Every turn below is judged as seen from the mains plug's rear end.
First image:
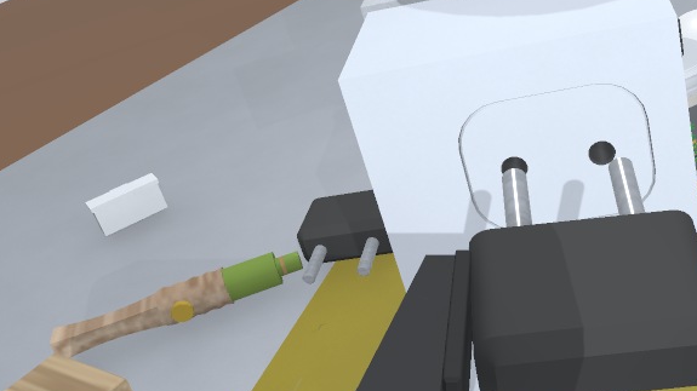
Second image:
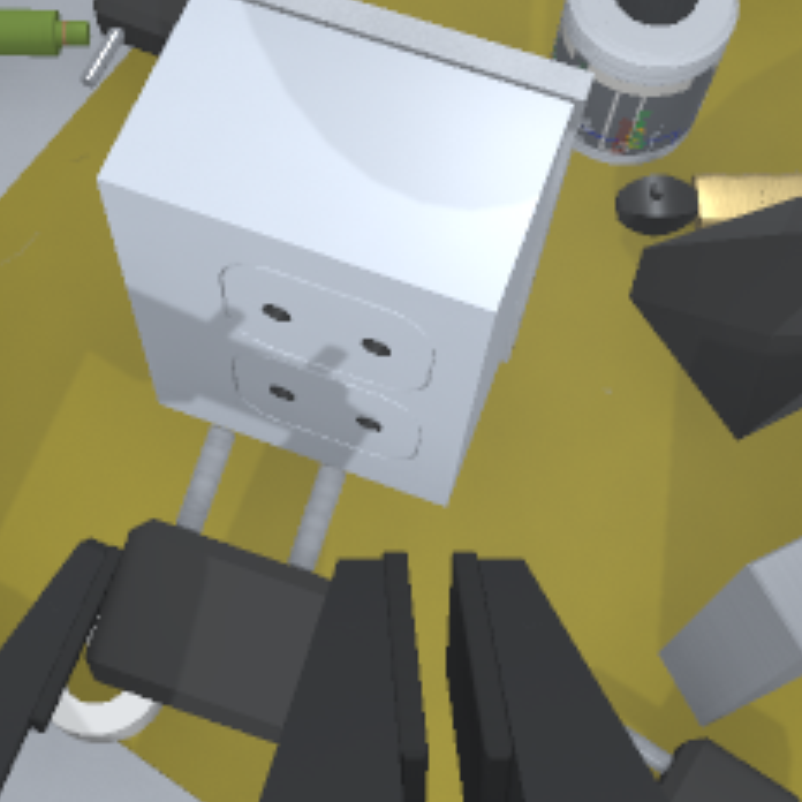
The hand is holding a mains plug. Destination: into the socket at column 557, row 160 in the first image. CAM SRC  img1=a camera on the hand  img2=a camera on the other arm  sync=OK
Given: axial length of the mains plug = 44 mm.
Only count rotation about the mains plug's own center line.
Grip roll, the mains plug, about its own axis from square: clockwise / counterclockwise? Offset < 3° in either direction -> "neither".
Counterclockwise
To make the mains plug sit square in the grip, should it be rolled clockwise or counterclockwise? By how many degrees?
Clockwise, 4°
